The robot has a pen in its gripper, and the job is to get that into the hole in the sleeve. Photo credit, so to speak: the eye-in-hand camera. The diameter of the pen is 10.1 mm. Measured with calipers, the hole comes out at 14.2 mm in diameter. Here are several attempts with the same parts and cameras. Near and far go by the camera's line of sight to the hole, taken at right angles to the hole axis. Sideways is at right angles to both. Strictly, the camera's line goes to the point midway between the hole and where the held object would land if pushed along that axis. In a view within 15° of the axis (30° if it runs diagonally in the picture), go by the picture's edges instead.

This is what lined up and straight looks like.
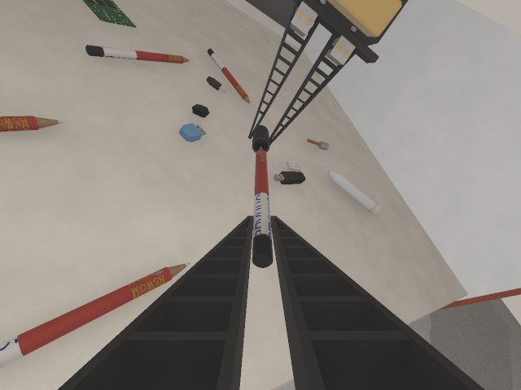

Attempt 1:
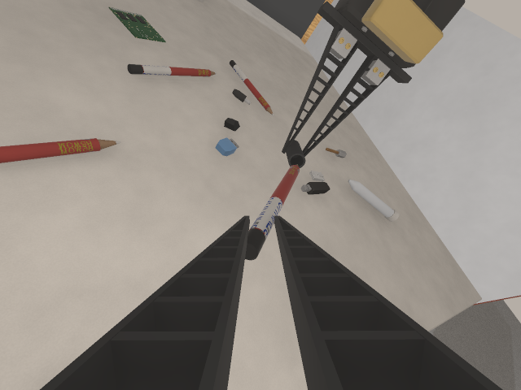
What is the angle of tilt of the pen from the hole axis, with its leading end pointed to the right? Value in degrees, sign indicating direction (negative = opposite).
14
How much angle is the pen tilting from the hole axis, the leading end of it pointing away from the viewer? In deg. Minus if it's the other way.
15
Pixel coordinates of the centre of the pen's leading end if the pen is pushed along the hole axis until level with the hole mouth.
[295, 160]
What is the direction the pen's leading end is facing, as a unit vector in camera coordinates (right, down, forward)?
[0.31, -0.41, 0.86]
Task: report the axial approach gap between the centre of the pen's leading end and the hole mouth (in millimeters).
11.1

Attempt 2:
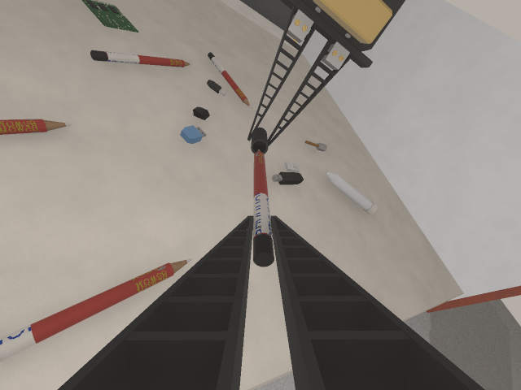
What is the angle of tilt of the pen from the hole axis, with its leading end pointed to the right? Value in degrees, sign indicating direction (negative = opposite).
-1
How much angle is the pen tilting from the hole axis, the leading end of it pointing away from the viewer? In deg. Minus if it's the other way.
1
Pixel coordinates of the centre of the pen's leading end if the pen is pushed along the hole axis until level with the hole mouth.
[258, 146]
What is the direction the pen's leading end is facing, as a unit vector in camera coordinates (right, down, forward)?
[-0.02, -0.54, 0.84]
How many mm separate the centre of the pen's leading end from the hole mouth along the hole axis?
Hard to tell at this size: probably 5 to 30 mm. A closer look would help.
